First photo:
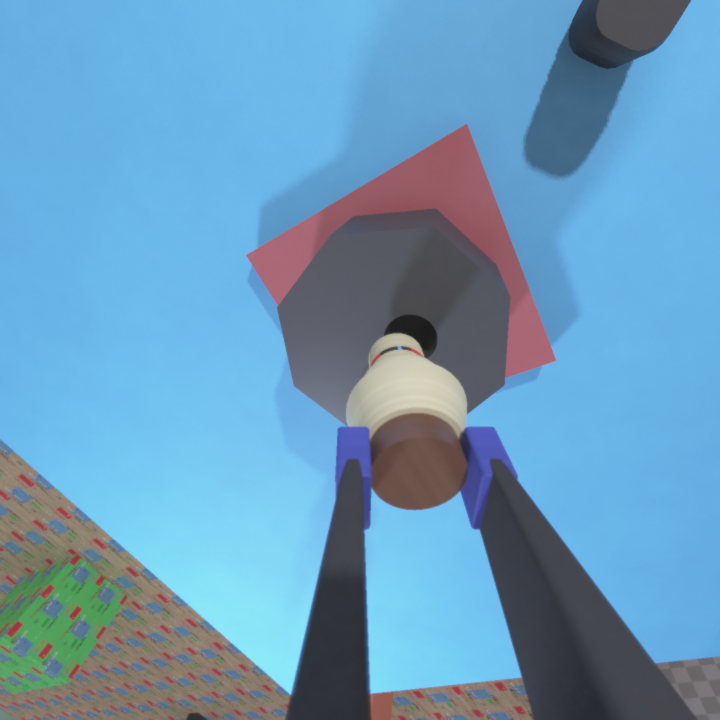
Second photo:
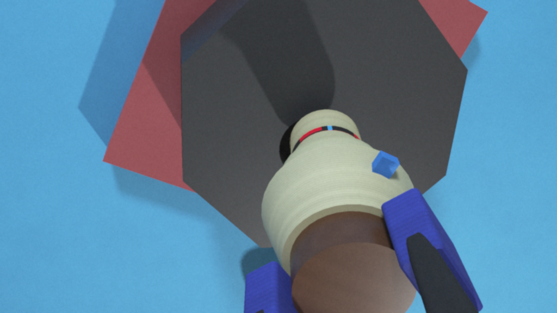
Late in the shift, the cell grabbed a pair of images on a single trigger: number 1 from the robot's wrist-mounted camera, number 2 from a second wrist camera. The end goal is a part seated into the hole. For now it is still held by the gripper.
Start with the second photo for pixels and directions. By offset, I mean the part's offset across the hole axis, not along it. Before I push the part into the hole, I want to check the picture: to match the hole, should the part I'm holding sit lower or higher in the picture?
lower
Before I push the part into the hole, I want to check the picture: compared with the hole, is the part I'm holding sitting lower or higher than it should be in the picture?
higher
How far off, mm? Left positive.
-1.9 mm
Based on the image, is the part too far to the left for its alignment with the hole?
No
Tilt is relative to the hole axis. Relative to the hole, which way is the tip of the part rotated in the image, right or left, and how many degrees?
Right, 9 degrees
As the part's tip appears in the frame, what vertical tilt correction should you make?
Tip tilted down
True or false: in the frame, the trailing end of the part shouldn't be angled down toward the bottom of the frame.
True
